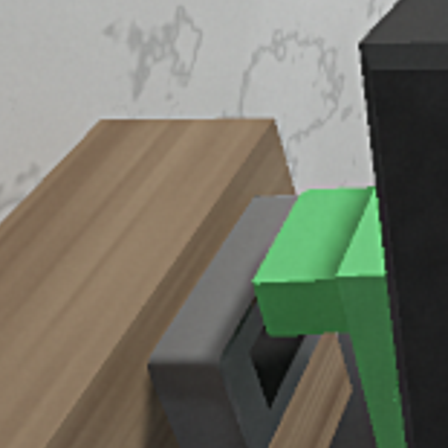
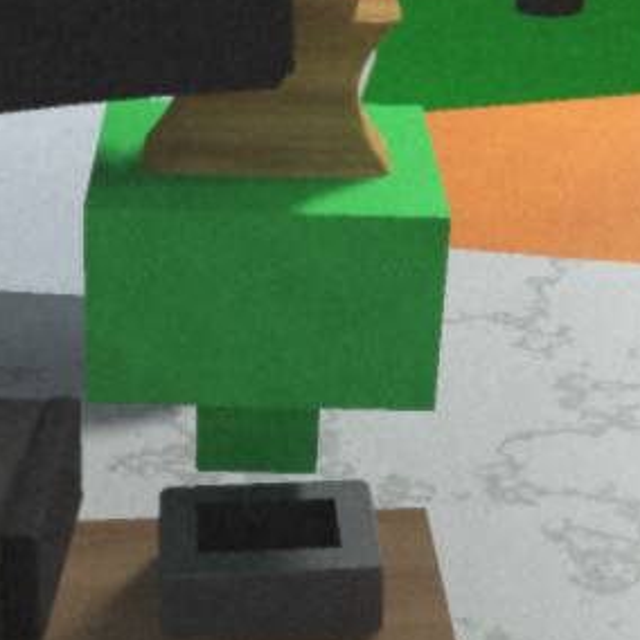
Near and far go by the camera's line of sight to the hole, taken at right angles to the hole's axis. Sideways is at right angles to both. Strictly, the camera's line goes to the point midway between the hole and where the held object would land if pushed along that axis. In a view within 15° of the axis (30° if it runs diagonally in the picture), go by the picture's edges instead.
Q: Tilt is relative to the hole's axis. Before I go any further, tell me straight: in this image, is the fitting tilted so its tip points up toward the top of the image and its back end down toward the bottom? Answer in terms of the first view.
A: No
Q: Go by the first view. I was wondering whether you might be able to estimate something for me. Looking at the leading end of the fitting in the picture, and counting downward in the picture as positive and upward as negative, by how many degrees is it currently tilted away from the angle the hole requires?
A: +2°
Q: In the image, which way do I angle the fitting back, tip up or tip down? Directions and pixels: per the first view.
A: Tip up
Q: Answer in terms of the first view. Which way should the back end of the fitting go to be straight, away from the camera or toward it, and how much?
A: Toward the camera, 2 degrees.
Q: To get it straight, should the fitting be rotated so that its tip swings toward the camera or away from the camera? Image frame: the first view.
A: Away from the camera
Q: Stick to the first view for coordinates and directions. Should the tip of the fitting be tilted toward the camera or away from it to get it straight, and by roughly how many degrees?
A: Away from the camera, 2°
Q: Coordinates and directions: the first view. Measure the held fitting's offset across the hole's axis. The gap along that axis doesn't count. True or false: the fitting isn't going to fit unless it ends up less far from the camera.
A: False
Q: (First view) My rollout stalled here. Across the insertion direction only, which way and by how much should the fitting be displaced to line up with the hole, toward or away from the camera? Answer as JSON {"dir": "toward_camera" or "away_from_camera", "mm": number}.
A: {"dir": "away_from_camera", "mm": 10}
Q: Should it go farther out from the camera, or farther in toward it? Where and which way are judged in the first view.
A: Farther out from the camera, 10 mm.
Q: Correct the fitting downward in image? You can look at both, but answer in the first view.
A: Yes
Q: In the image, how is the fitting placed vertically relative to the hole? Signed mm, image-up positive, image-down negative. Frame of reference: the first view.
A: +7 mm
